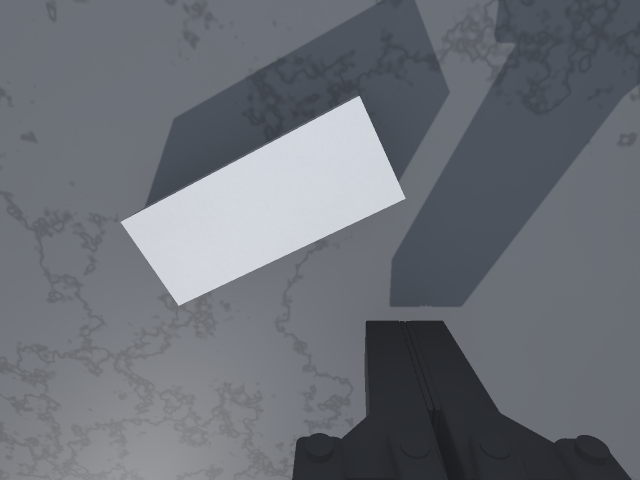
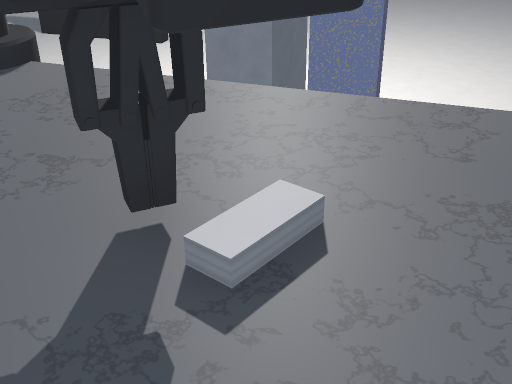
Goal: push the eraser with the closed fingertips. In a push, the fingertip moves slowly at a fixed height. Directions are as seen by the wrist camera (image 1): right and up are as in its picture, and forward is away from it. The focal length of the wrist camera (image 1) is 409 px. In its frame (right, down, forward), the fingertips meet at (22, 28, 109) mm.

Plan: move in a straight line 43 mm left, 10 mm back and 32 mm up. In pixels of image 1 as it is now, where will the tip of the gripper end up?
(234, 223)

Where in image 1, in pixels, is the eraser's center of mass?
(264, 203)

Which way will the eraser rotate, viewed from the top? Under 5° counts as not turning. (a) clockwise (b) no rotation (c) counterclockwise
a

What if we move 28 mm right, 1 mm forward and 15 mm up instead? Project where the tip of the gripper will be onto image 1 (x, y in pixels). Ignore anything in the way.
(507, 286)
